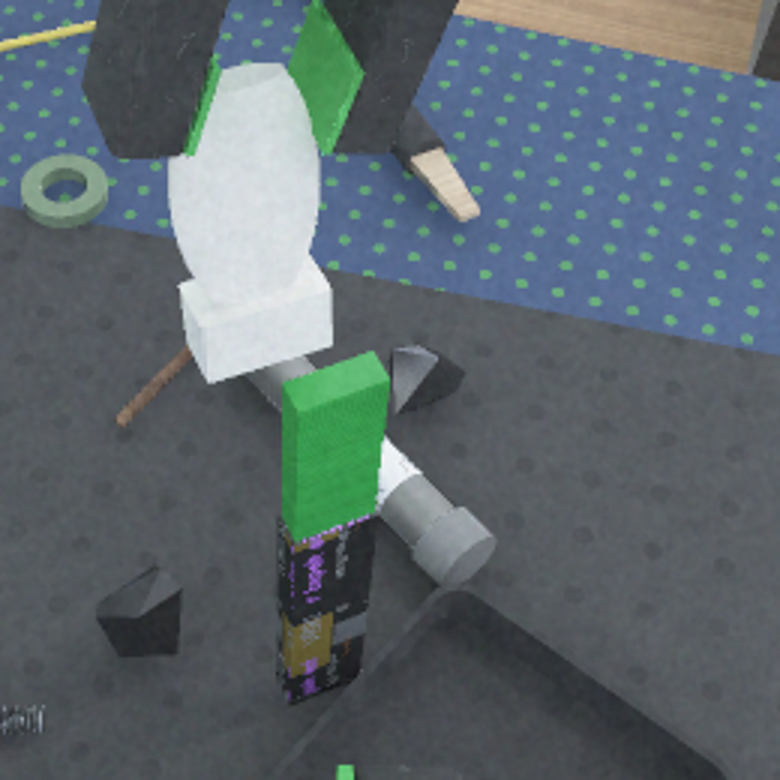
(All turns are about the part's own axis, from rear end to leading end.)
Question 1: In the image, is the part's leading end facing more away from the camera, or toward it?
away
